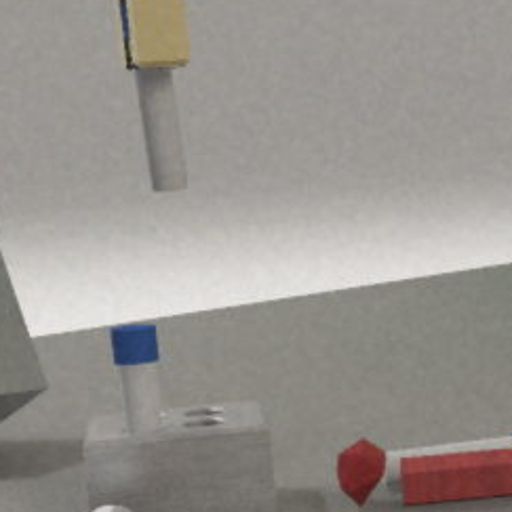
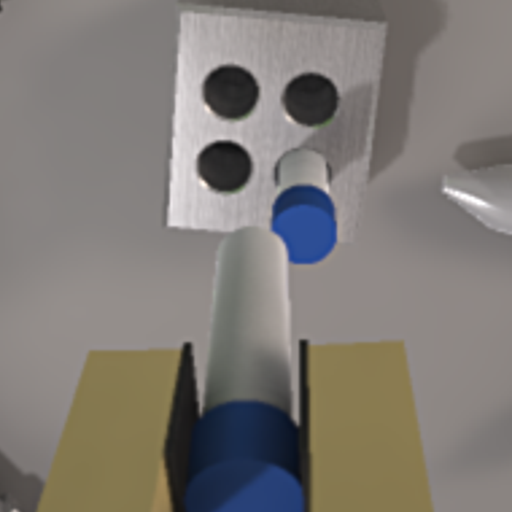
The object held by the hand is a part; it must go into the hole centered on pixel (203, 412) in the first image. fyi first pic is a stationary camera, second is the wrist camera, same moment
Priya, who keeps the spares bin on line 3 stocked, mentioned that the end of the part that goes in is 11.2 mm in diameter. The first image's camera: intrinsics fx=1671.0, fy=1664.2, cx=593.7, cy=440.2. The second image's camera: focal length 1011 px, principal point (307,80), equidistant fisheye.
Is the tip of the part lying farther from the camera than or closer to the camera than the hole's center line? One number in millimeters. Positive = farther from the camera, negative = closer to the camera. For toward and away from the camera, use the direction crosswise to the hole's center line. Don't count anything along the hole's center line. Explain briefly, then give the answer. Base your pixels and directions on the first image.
The first image: leading end at (170,189), hole at (203,412)
The second image: leading end at (252,254), hole at (230,93)
Let g be the gap along the axis, d the offset away from the first image's camera, and s the offset to the right in the first image
s ≈ -2.7 mm
In the first image it looks 69.5 mm out along the axis: 0.98 g + 0.18 d = 69.5
In the second image it looks 8.3 mm across the axis (right is positive): -0.99 d - 0.11 s = 8.3
Solving: g = 72.4 mm, d = -8.1 mm
Final answer: -8.1
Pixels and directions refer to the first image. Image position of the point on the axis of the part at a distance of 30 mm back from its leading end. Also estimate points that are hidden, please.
(155,91)
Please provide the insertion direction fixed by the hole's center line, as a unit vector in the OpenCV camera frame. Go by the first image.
[0.05, 0.98, 0.21]
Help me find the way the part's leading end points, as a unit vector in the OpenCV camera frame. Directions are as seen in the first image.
[0.09, 0.96, 0.25]
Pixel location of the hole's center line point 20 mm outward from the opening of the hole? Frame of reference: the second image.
(224,123)
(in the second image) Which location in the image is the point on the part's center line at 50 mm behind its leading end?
(246,463)
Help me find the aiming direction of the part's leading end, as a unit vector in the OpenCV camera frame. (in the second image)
[-0.03, -0.34, 0.94]
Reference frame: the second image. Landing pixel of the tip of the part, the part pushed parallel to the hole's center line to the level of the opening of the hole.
(265,107)
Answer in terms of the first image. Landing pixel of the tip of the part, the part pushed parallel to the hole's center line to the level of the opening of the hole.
(194,417)
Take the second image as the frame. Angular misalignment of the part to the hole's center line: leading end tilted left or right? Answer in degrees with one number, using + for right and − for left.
-2
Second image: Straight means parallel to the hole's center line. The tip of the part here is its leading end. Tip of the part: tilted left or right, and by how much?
Left by 2°
